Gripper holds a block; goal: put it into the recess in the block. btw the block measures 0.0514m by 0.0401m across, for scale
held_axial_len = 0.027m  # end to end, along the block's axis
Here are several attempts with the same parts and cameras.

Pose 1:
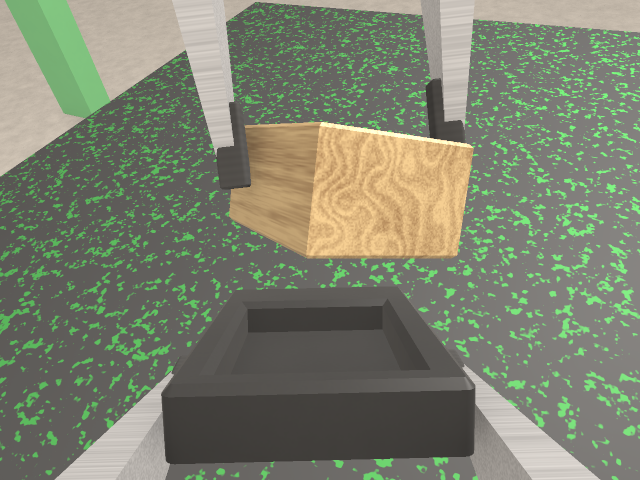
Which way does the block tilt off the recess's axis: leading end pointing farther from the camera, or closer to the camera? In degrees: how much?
2.0° farther
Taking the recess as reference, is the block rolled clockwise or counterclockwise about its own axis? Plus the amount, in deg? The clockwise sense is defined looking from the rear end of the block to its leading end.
27.0° counterclockwise
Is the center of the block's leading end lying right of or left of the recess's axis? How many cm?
0.48 cm right
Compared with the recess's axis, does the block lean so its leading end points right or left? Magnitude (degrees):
7.2° left
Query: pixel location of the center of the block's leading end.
[331, 237]
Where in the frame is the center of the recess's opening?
[314, 328]

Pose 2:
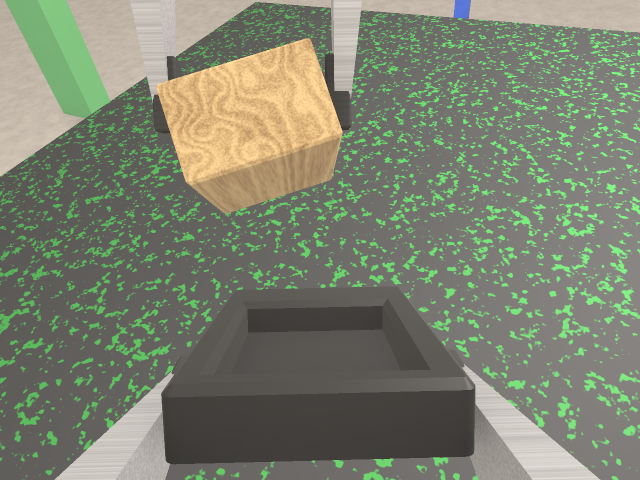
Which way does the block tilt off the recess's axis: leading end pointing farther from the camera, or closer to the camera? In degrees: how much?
12.8° closer
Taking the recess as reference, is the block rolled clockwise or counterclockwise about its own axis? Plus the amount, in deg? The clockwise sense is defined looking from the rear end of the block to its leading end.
3.0° counterclockwise
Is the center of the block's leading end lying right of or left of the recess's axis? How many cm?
1.06 cm left
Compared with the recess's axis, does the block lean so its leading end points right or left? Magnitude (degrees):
16.6° right
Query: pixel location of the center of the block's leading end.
[273, 182]
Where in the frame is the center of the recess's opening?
[314, 328]

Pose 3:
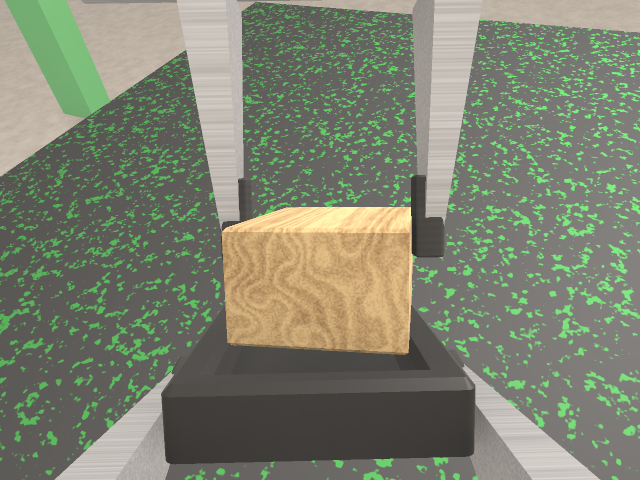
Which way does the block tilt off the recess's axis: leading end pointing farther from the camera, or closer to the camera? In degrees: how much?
1.4° farther
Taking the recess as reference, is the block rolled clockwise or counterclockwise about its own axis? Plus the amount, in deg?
12.3° clockwise
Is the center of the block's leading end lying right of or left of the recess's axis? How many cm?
0.54 cm right
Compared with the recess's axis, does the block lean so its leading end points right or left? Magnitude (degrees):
0.1° right
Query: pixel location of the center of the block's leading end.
[334, 315]
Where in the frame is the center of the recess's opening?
[314, 328]

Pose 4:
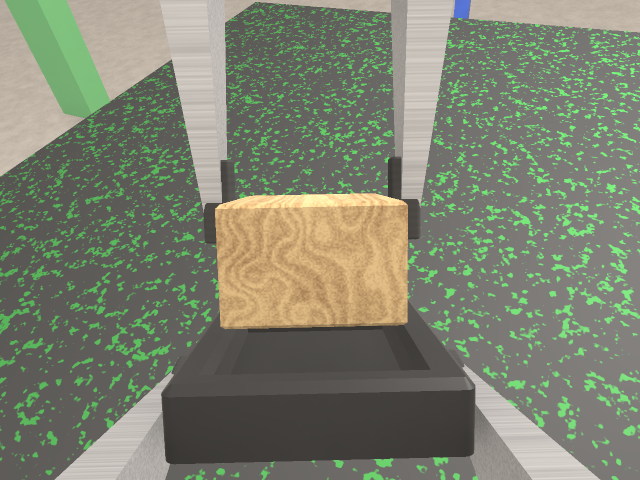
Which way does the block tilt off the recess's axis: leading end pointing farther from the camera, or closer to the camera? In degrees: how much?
0.0°
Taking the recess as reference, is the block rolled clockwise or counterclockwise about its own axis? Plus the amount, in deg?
0.0°
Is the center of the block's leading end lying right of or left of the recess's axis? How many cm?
0.00 cm
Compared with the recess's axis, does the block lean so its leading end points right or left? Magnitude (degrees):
0.0°
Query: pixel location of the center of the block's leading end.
[314, 298]
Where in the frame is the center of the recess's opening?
[314, 328]

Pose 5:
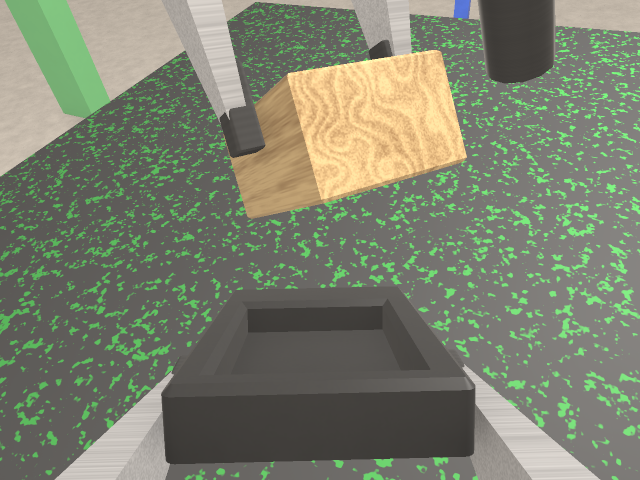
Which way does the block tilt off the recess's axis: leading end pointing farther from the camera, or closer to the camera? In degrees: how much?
1.1° closer
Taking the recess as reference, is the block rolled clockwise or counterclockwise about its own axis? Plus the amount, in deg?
25.9° counterclockwise
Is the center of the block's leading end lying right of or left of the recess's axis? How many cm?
0.88 cm right
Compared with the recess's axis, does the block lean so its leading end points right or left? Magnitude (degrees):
14.5° right
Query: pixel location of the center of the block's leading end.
[345, 193]
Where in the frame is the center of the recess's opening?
[314, 328]

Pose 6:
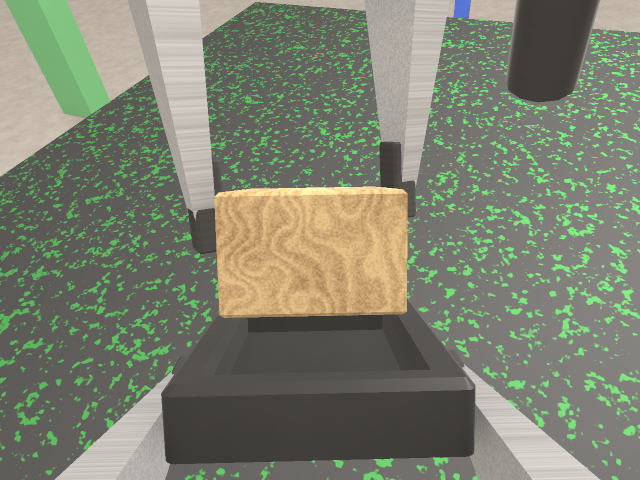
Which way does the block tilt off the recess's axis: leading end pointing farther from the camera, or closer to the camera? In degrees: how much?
0.4° closer
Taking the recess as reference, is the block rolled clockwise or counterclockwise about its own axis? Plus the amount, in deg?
0.0°
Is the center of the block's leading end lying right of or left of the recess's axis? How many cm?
0.01 cm left
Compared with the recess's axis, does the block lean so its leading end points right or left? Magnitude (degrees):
0.2° left
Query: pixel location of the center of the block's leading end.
[313, 290]
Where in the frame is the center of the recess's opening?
[314, 328]

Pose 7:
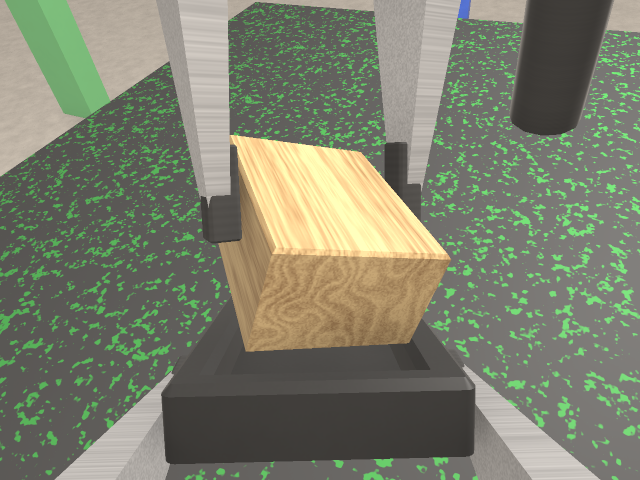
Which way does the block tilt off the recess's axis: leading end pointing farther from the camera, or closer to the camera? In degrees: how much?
25.3° farther
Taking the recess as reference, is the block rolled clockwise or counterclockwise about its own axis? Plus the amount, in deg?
21.1° counterclockwise
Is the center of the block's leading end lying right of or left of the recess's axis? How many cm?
0.35 cm left
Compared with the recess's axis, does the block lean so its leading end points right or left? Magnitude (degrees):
15.6° left
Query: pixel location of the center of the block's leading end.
[300, 277]
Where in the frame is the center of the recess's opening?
[314, 328]

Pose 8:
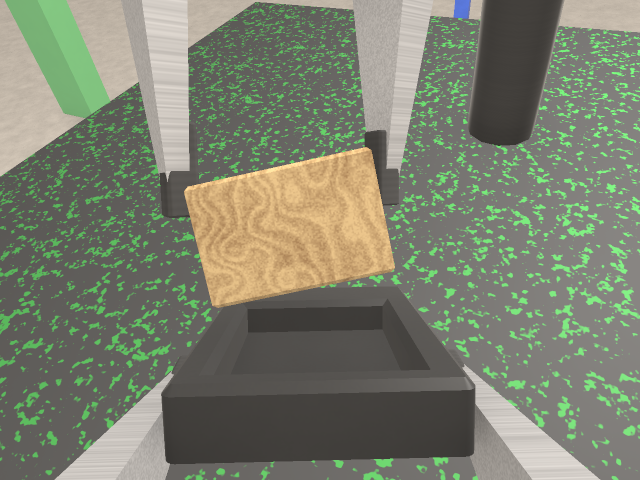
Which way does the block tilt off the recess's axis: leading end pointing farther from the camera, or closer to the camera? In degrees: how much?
0.7° closer
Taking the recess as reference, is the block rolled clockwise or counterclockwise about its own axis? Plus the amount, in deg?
2.0° clockwise
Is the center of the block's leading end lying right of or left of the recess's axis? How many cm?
0.12 cm left
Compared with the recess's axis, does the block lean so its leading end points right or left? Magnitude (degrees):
11.1° right
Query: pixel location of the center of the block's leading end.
[309, 268]
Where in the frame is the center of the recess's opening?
[314, 328]
